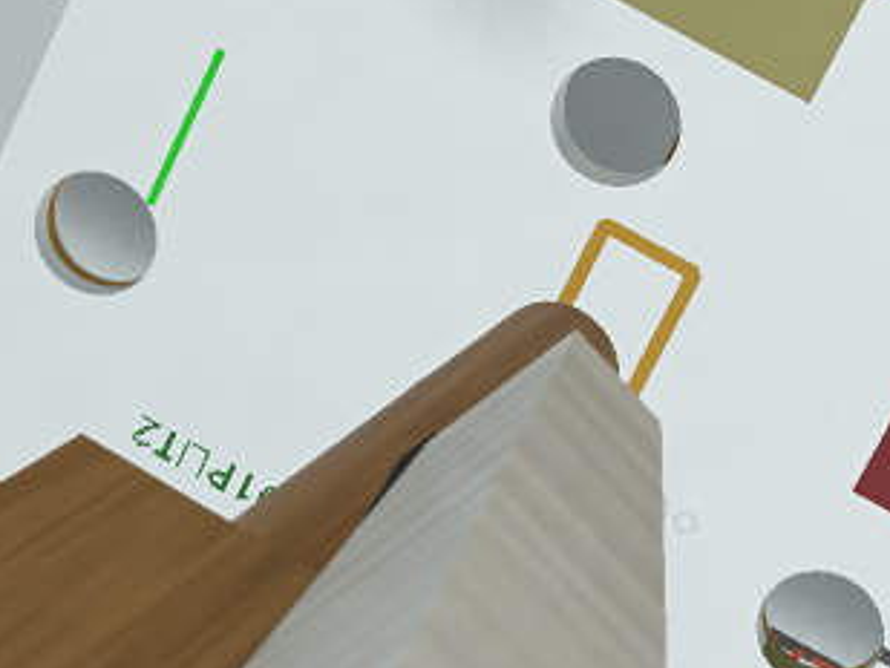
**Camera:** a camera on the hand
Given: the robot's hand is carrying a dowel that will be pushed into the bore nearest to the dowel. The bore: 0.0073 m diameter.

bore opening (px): [615, 122]
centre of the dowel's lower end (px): [553, 368]
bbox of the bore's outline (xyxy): [550, 57, 681, 186]
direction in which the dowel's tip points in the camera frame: [0.22, -0.16, 0.96]
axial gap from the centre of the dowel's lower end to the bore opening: 22.8 mm
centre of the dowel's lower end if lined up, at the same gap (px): [495, 239]
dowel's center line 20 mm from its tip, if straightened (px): [418, 535]
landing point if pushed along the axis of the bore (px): [663, 232]
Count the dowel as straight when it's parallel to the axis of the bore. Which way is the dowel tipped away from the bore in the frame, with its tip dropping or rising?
dropping
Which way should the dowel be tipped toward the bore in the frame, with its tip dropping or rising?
rising
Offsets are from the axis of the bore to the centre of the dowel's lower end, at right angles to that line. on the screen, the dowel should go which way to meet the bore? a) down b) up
b
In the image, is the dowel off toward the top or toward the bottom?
Bottom
